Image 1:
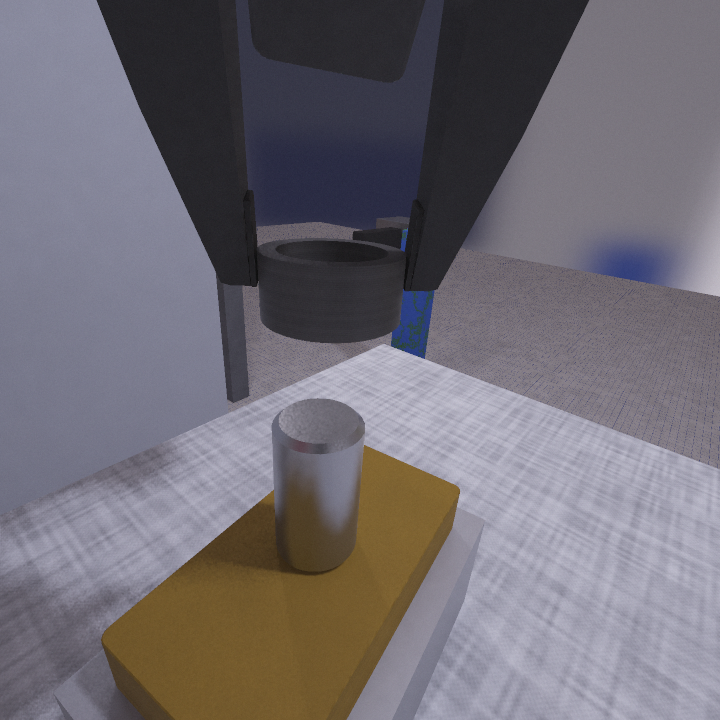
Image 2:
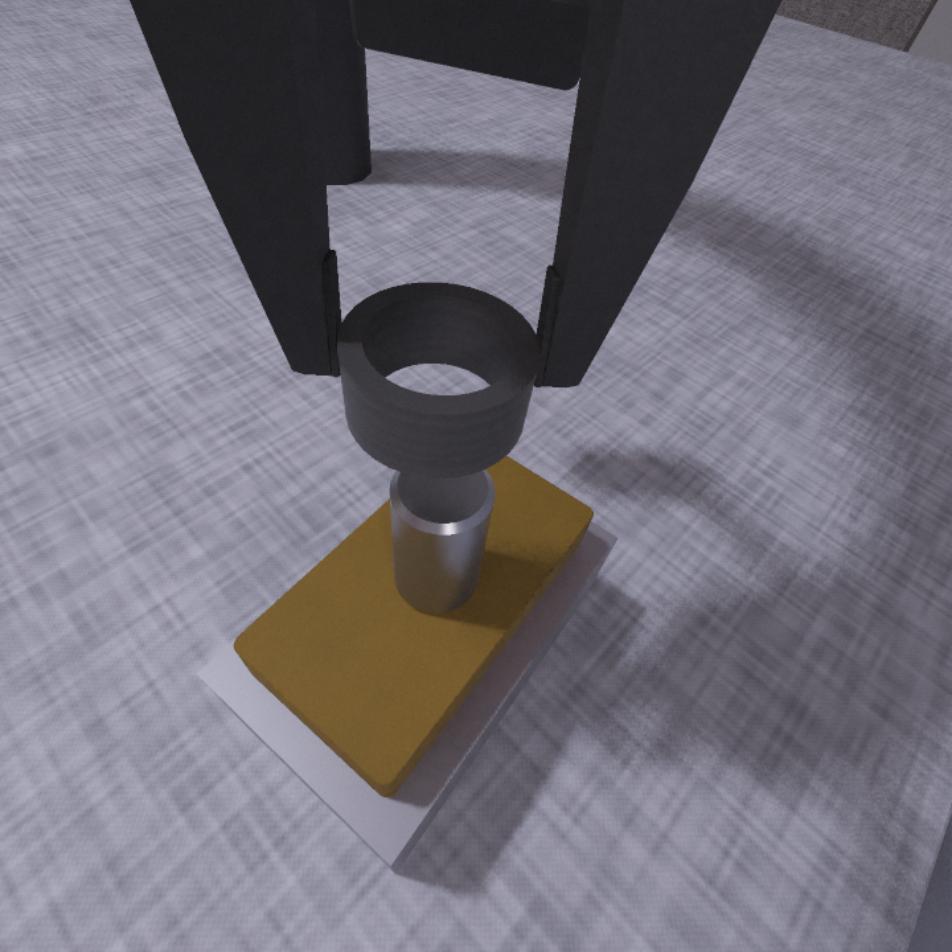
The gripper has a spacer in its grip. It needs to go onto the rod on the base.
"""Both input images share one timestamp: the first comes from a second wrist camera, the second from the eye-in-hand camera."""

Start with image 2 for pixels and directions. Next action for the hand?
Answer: Shift the spacer 2.4 mm right and 2.9 mm away from the camera. Then slide it straight on.
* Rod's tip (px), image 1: [319, 418]
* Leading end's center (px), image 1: [331, 317]
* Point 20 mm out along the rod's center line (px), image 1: [320, 350]
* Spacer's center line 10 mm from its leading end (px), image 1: [332, 276]
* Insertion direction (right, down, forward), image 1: [-0.06, 0.90, 0.43]
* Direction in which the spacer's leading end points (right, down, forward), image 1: [-0.05, 0.90, 0.42]
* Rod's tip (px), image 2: [443, 485]
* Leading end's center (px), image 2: [436, 408]
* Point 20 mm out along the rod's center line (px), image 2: [447, 426]
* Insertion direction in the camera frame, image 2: [-0.09, 0.61, 0.78]
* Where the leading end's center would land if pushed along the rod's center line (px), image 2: [432, 494]
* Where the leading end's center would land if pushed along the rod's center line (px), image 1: [327, 413]

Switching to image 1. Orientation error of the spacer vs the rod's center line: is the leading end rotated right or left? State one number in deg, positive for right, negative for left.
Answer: 1

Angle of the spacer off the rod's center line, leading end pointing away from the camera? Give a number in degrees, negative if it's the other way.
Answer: -1

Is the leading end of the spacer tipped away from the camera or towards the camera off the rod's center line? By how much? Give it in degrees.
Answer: 1 degree towards
